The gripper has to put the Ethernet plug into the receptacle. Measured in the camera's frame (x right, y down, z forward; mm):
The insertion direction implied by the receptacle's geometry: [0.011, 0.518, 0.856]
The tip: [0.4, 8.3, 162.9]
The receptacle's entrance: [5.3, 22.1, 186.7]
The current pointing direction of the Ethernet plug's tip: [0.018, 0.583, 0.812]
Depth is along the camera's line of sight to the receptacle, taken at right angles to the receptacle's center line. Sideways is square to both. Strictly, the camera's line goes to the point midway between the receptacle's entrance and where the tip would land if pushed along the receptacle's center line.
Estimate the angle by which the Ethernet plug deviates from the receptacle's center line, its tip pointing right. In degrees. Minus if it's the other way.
+1
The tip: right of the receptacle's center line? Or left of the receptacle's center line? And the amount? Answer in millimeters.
Left, 4.6 mm
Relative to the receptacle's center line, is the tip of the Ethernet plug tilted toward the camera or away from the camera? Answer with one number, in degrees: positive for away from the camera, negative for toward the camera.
-4
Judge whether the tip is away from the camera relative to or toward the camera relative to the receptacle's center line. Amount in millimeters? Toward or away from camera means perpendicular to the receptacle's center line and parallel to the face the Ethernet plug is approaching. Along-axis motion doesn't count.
Toward, 0.6 mm
